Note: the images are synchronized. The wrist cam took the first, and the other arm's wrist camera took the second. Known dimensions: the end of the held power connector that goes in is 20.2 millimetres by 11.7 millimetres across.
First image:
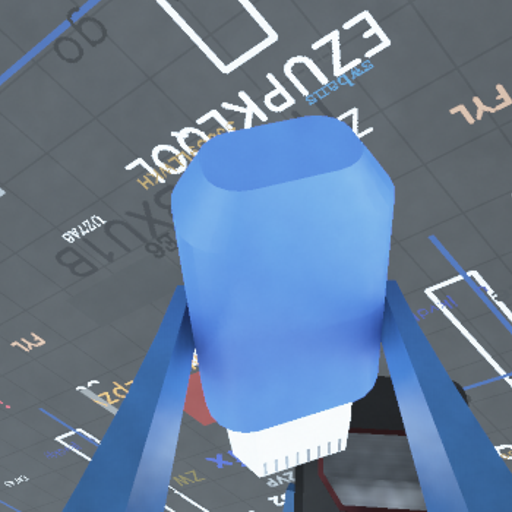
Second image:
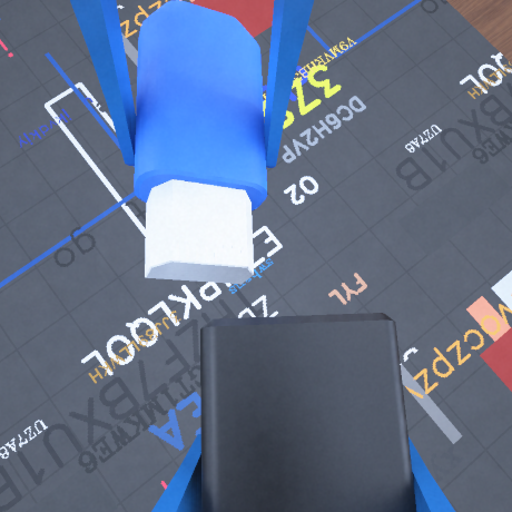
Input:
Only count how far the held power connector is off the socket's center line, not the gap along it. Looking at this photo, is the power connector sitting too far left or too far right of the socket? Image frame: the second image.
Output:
It's sitting too far left.
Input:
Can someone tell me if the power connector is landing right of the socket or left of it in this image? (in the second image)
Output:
It's landing left of it.
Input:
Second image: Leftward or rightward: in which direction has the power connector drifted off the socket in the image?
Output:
Leftward
